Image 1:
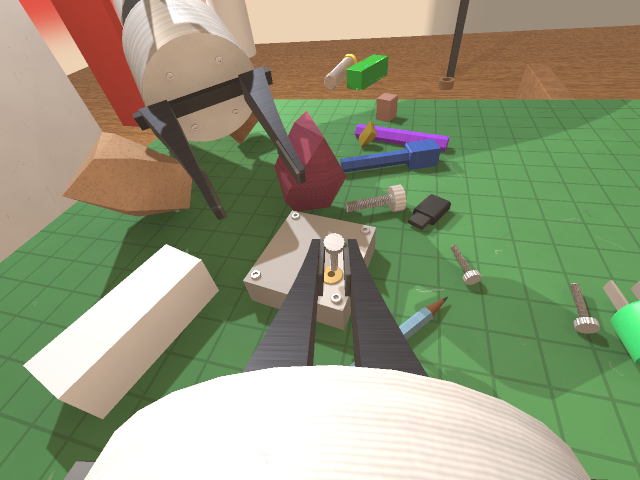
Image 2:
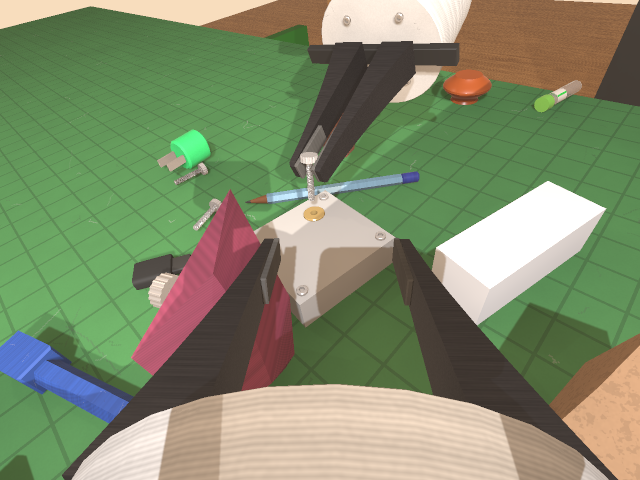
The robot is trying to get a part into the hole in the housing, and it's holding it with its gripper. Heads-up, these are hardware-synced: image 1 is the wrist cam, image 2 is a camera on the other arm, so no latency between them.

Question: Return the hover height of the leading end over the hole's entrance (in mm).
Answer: 8

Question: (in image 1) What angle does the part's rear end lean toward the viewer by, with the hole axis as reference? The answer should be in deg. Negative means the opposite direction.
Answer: 13

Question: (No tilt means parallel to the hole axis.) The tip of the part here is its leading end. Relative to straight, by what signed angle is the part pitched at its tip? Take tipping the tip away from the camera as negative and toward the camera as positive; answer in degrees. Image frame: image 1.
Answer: -13°

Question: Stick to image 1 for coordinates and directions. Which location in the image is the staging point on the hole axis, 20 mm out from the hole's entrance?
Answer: [328, 249]

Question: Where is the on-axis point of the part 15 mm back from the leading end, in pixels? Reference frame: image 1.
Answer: [334, 254]

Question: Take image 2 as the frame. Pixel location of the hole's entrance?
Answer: [313, 212]

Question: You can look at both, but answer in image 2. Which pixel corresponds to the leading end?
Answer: [311, 199]

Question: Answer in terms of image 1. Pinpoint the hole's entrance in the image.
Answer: [331, 273]

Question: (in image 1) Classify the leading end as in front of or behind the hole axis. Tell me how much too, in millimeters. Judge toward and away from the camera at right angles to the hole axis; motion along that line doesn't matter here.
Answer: 2 mm in front

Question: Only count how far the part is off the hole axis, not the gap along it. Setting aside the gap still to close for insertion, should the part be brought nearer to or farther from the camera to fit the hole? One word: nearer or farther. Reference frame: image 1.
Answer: farther

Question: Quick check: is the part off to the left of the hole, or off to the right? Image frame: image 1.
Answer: It's off to the right.

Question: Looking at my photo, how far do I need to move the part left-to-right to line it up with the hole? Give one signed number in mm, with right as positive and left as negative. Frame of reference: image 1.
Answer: -2 mm

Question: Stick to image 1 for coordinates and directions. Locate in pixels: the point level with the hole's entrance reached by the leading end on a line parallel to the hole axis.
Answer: [334, 277]

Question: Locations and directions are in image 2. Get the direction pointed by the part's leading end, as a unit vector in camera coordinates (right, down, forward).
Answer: [0.04, 0.84, 0.53]

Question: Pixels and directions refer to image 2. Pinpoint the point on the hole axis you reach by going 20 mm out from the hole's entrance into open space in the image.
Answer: [309, 185]

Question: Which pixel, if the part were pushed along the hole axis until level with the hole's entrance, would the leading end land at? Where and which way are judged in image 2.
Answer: [313, 209]

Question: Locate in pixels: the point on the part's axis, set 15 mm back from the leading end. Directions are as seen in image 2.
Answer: [310, 175]

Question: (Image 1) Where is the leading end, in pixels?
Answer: [333, 268]
